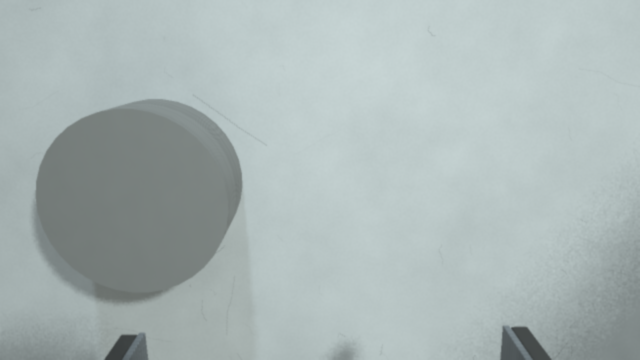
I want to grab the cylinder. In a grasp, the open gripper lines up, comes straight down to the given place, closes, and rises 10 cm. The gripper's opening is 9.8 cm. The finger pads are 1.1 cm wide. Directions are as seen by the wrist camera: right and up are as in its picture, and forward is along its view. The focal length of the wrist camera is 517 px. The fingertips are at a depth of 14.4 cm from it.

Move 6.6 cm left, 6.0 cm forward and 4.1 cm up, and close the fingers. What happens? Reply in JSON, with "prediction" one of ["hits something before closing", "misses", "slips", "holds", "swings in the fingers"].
{"prediction": "holds"}

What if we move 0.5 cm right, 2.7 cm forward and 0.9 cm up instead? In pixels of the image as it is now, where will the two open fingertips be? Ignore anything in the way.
(191, 294) and (487, 288)
